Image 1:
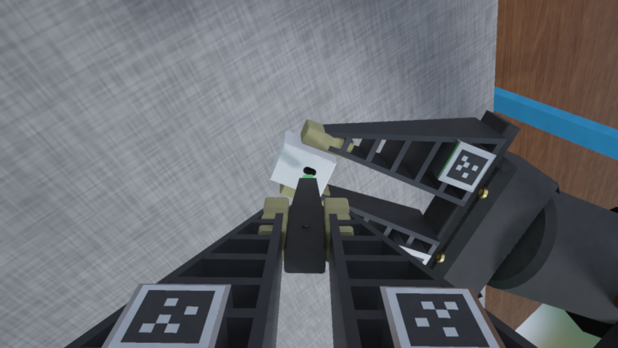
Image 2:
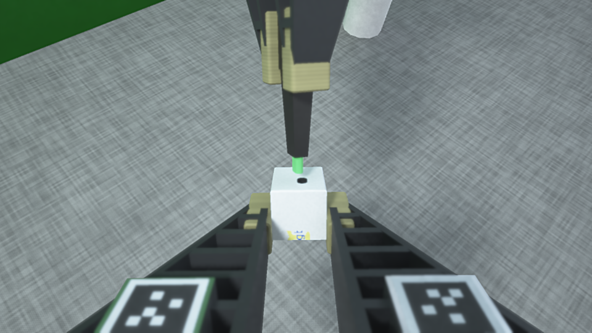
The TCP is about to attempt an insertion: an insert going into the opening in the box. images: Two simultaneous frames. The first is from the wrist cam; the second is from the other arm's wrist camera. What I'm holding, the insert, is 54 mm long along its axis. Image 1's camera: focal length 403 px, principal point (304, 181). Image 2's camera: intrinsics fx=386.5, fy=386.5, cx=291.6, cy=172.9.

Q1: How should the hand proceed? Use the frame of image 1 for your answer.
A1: Roll the insert 22° clockwise, as seen from its back end. Shift the insert 0.6 mm right and 1.2 mm to the near side. Then slide it straight in.
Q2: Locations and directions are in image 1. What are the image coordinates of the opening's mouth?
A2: (309, 171)
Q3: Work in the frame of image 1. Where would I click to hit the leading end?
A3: (308, 177)
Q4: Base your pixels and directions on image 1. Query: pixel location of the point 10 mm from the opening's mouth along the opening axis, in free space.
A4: (309, 182)
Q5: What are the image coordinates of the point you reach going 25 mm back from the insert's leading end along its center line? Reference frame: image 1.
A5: (306, 208)
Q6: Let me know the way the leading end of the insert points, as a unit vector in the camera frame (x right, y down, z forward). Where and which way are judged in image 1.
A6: [0.02, -0.40, 0.91]
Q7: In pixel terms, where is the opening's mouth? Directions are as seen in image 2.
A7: (302, 180)
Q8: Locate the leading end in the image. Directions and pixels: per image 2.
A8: (297, 171)
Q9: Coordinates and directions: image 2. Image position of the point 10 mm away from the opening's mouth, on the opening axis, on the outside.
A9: (301, 149)
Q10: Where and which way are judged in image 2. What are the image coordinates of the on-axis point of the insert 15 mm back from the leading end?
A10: (297, 123)
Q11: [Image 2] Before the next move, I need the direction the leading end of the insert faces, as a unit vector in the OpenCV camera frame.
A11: [0.01, 0.95, 0.32]
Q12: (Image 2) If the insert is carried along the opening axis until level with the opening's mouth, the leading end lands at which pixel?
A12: (297, 180)
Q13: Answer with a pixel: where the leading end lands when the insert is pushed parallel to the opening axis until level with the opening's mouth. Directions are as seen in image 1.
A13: (308, 174)
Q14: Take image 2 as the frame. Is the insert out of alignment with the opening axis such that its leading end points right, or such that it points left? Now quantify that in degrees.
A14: 0°
